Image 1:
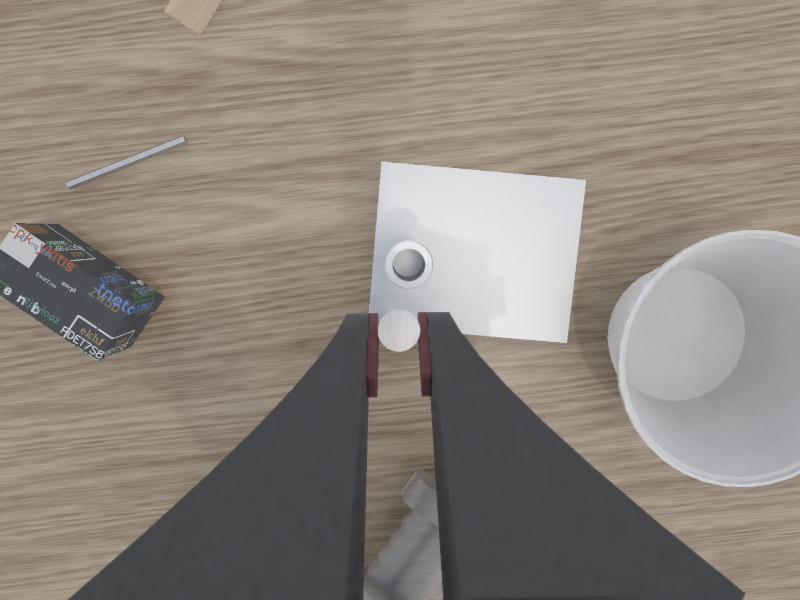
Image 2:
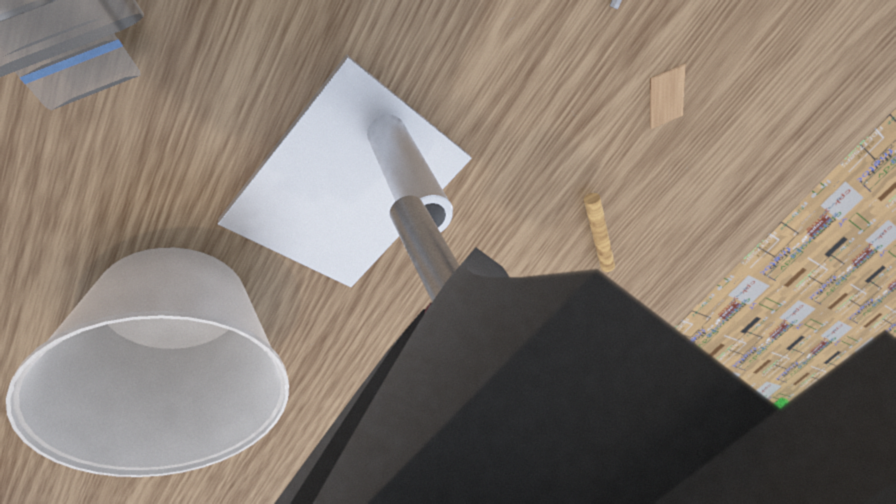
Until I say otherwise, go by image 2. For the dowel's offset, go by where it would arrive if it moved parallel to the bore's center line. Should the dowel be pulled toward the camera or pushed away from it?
pushed

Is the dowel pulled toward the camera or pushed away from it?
pulled

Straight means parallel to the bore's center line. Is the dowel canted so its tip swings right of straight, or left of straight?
Left

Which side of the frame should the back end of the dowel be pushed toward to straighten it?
Left

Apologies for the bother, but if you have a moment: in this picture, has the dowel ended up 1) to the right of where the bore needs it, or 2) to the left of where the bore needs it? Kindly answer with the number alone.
2

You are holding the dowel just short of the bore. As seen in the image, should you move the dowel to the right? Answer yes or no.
Yes

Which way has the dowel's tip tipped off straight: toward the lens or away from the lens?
Toward the lens, by 5°.

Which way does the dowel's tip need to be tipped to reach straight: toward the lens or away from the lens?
Away from the lens, by 5°.

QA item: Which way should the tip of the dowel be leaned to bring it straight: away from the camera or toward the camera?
The tip should be leaned 5° away from the camera.
